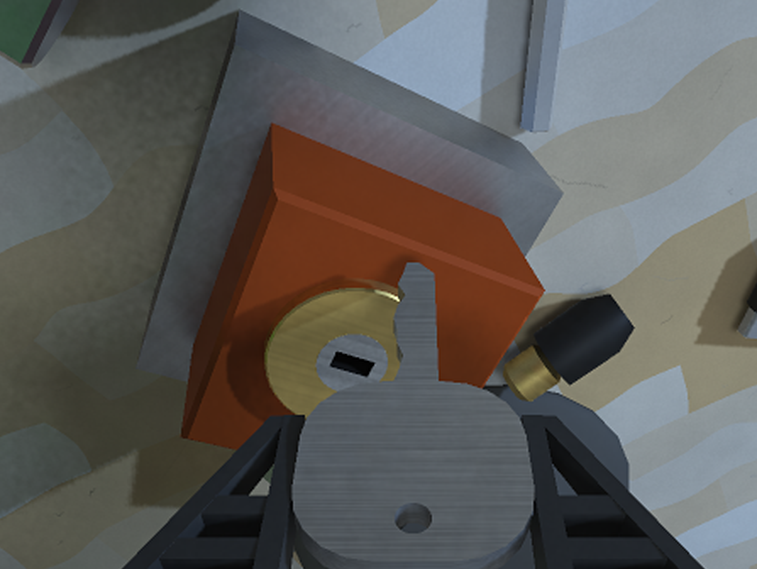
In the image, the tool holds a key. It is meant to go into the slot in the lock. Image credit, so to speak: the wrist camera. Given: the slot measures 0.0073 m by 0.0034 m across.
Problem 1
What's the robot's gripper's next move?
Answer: Tilt the key's tail end 10 degrees right and 4 degrees to the near side, pivoting on its leading end. Twist it 26 degrees clockwise, as seen from its tail end. Move the key 13.5 mm left and 16.4 mm to the far side. Then slide it straight in.
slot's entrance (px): x=352, y=364
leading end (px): x=413, y=269
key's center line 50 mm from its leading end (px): x=413, y=534
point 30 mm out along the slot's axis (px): x=372, y=487
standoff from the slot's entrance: 1.8 mm
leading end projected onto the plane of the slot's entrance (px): x=411, y=264
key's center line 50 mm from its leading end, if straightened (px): x=492, y=501
